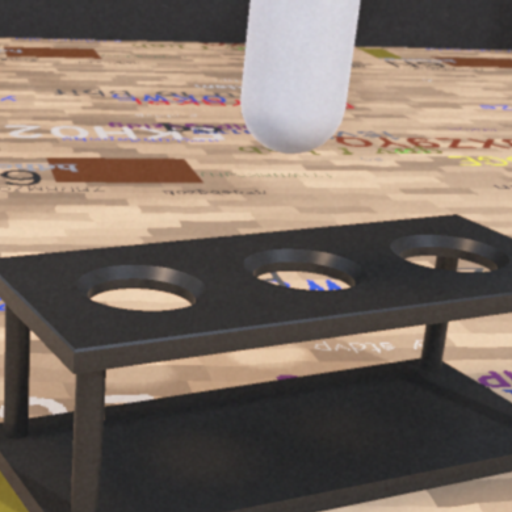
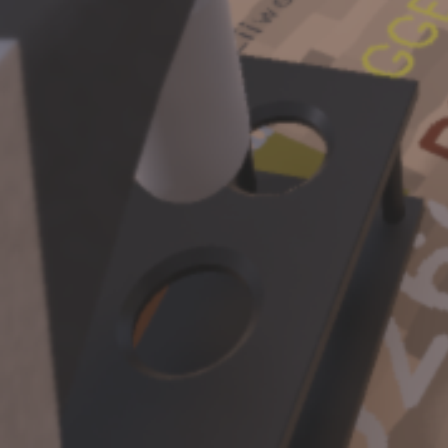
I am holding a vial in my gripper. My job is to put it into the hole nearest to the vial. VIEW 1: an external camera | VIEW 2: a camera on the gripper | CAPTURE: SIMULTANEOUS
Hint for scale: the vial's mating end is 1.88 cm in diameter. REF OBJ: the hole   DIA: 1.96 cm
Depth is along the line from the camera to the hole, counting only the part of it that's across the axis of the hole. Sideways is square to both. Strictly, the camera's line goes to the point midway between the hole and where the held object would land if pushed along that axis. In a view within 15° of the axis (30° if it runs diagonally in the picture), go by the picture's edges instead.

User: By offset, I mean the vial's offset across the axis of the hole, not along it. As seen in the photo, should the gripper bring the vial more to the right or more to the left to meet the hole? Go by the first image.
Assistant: It should bring it more to the right.

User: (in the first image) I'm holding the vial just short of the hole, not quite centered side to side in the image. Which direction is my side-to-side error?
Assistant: Leftward.

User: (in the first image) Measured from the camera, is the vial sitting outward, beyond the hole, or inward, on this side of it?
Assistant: Inward

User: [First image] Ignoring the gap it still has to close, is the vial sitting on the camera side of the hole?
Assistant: Yes

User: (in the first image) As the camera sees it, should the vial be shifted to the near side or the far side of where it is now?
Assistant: the far side

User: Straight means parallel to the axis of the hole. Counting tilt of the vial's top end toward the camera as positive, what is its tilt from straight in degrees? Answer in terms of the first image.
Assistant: 1.8°

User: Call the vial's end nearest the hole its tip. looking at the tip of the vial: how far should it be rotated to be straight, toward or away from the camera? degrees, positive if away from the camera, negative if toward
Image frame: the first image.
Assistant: -1.8°

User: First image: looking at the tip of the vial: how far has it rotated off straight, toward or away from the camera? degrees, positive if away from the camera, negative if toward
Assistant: +1.8°
